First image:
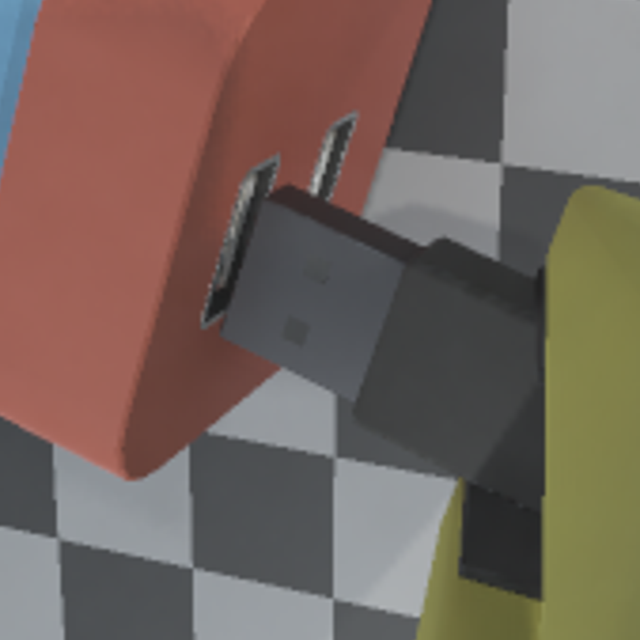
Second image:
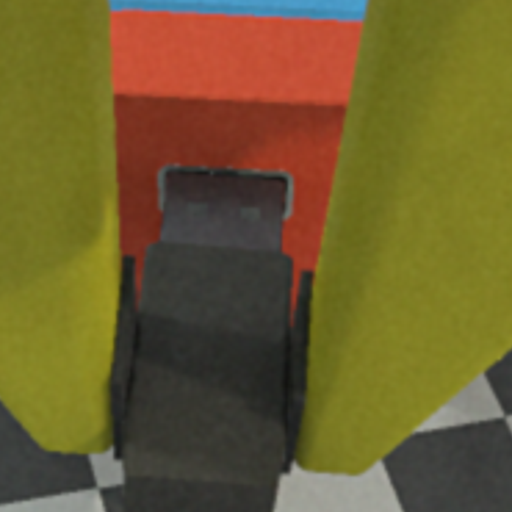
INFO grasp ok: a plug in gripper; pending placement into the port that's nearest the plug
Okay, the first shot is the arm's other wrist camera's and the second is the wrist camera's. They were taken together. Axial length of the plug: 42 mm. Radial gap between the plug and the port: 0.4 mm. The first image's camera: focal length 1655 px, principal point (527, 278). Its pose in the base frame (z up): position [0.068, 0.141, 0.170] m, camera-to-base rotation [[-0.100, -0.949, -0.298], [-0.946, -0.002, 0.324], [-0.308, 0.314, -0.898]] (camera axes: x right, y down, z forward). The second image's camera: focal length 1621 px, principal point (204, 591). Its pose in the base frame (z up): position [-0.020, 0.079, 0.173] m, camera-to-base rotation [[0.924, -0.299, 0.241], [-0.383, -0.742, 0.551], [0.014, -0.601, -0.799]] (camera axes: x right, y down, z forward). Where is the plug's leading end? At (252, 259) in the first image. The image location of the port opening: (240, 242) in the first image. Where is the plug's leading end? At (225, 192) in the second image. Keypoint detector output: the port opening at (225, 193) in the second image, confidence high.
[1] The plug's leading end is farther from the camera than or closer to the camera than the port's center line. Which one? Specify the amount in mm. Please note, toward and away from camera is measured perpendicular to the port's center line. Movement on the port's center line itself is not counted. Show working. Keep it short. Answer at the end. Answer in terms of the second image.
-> The second image: tip at (225, 192), port at (225, 193)
The first image: tip at (252, 259), port at (240, 242)
Let g be the gap along the axis, d the offset away from the second image's camera, and s the offset to the right in the second image
s ≈ 0.0 mm
In the second image it looks -0.1 mm out along the axis: 0.63 g + 0.77 d = -0.1
In the first image it looks 1.4 mm out along the axis: 0.95 g + 0.29 d - 0.14 s = 1.4
Solving: g = 2.0 mm, d = -1.8 mm
Final answer: Closer, 1.8 mm
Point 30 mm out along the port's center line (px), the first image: (596, 414)
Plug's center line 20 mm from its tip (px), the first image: (490, 374)
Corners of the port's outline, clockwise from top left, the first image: (245, 177), (277, 159), (234, 301), (202, 324)
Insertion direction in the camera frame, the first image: [-0.89, -0.42, 0.16]
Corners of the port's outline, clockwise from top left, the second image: (164, 169), (288, 175), (285, 216), (164, 209)
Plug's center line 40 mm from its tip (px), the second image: (199, 489)
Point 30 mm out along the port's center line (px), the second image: (207, 403)
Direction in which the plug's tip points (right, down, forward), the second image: [0.06, -0.80, 0.60]
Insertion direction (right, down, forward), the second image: [0.06, -0.80, 0.60]
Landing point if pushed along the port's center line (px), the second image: (226, 180)
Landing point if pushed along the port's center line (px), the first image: (229, 248)

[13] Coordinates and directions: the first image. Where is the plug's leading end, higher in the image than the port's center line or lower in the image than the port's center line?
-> Lower
